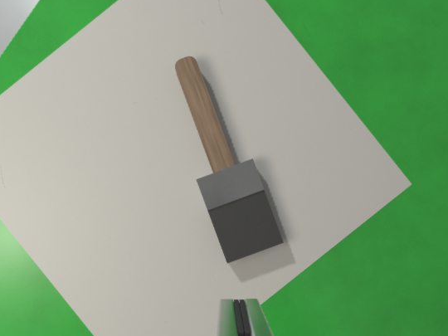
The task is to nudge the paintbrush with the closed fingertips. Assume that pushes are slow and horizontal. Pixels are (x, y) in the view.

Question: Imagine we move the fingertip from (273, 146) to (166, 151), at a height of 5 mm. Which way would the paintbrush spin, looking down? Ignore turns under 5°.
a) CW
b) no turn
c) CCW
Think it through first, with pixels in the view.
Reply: In the view, it goes mostly left.
The center of mass is at (225, 174).
The push's line passes above the center of mass.
Pushing left, above the center of mass, turns it counterclockwise.
Answer: c
